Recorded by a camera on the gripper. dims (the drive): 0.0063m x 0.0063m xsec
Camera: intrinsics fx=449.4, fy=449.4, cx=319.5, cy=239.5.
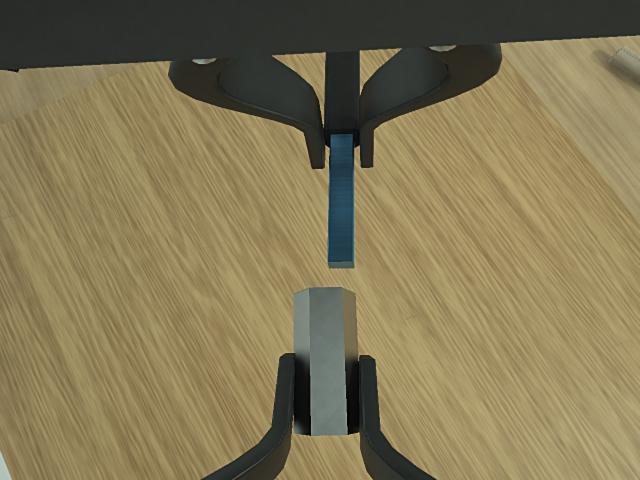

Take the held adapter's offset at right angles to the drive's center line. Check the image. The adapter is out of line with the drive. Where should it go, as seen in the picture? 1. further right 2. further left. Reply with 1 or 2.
1

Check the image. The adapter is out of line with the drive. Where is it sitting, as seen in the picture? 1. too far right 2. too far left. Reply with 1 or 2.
2

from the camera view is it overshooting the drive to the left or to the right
to the left

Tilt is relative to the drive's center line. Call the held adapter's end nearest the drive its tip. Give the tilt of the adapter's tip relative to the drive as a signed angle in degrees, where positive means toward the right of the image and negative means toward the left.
-2°
